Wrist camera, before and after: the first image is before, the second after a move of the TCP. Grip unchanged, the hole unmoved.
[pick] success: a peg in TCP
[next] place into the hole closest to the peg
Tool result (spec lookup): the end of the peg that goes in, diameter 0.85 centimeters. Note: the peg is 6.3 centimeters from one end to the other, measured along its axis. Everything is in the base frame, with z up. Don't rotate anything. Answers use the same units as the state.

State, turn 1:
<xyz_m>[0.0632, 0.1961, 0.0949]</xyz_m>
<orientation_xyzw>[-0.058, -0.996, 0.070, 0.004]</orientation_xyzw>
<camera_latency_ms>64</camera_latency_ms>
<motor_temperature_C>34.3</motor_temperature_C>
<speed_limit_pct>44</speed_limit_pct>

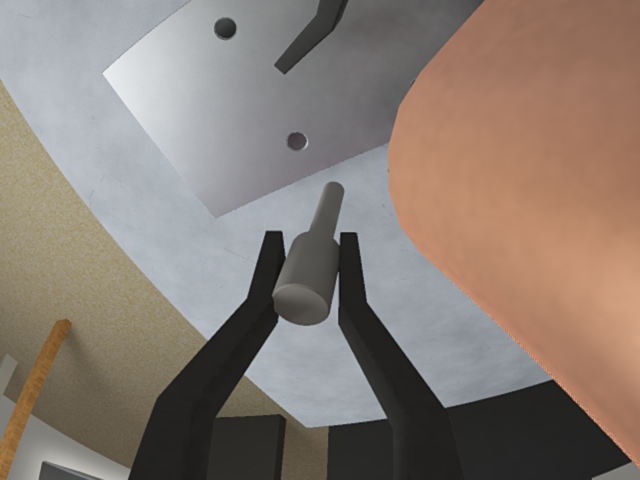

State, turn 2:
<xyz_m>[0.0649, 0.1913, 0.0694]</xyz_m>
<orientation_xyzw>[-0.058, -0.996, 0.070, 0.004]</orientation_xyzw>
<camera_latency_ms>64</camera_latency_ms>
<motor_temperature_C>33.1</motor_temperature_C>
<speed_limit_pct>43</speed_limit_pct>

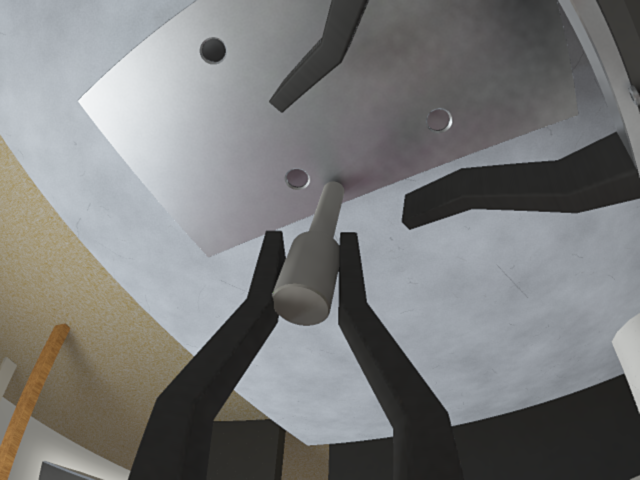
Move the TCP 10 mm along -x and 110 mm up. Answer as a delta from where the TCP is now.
[-0.0100, 0.0000, 0.1100]
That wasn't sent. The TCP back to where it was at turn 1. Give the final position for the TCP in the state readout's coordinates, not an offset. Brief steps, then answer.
Now at [0.0649, 0.1913, 0.0694]
Move by [-0.0017, 0.0048, 0.0255]
x: 0.0649 - 0.0017 = 0.0632
y: 0.1913 + 0.0048 = 0.1961
z: 0.0694 + 0.0255 = 0.0949
Final answer: [0.0632, 0.1961, 0.0949]
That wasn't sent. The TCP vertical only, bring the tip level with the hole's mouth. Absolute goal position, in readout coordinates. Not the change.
[0.0649, 0.1913, 0.0669]
